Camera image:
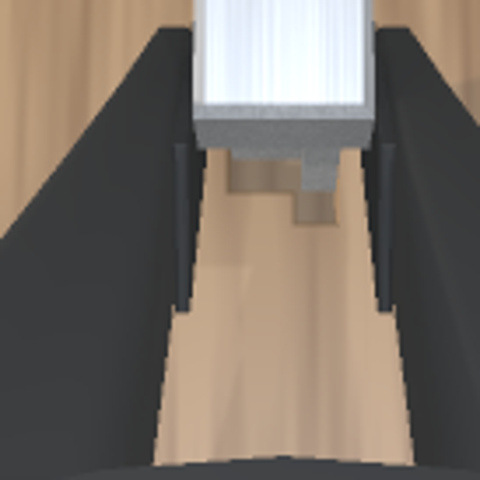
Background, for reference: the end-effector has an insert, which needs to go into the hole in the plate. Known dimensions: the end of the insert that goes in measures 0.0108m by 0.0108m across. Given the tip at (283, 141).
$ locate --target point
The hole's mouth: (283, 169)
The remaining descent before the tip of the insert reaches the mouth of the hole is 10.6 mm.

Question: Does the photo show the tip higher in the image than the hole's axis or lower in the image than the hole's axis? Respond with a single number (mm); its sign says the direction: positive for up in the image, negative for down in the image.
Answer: 0.8

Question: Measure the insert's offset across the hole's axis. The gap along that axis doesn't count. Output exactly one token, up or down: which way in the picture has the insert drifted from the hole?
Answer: up

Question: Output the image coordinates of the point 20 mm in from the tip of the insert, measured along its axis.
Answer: (283, 94)

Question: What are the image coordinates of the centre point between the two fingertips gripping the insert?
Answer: (283, 93)

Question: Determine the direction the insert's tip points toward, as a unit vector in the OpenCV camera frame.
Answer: [0.00, 0.23, 0.97]

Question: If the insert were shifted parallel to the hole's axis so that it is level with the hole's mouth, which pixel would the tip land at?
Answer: (283, 162)
